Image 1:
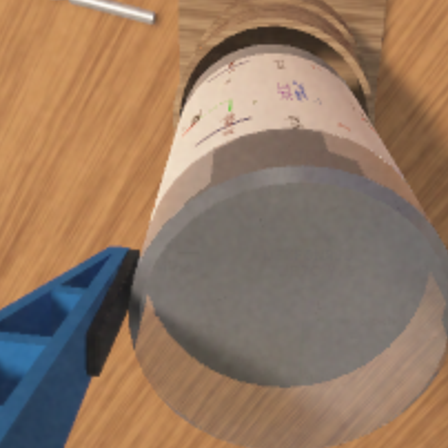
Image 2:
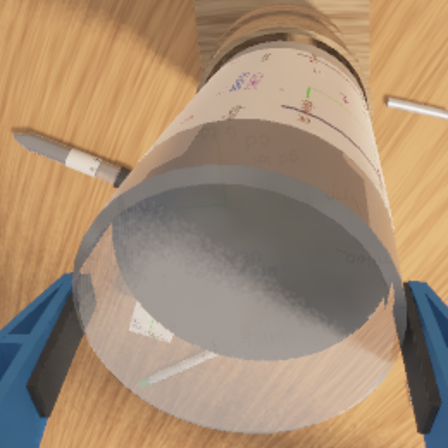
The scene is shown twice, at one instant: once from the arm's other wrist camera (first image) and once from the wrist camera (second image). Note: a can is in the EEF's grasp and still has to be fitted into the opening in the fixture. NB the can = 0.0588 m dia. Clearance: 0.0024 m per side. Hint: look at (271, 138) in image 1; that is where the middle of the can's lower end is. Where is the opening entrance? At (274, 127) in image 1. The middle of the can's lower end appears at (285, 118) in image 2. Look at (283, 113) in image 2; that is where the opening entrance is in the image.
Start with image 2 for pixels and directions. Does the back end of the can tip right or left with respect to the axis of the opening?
Left

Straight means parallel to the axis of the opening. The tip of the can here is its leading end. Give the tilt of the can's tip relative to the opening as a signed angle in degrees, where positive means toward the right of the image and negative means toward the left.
+4°

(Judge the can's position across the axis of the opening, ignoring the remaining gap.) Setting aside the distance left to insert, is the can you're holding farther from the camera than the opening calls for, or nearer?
Nearer

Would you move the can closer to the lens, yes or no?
No

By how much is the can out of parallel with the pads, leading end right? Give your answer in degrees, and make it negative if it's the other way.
+4
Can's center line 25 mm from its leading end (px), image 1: (275, 163)
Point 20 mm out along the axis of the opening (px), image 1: (272, 144)
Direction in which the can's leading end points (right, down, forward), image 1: [-0.08, -0.49, 0.87]
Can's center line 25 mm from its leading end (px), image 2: (279, 141)
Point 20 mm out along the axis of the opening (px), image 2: (283, 130)
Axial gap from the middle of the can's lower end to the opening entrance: 10.2 mm
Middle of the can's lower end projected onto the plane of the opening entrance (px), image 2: (285, 110)
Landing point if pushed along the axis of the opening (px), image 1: (272, 130)

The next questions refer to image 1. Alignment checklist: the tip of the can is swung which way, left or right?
left

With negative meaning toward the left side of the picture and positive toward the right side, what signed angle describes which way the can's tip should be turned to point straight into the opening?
+4°

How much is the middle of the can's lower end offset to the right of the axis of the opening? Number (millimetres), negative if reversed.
-0.4
